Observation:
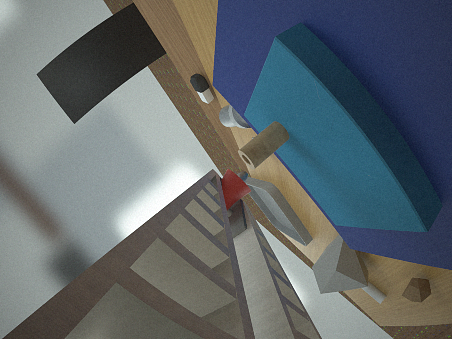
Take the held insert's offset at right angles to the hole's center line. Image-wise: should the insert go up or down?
Up

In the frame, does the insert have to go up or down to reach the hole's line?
It has to go up in the frame.

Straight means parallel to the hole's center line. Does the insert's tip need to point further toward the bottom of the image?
Yes

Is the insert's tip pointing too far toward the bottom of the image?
No
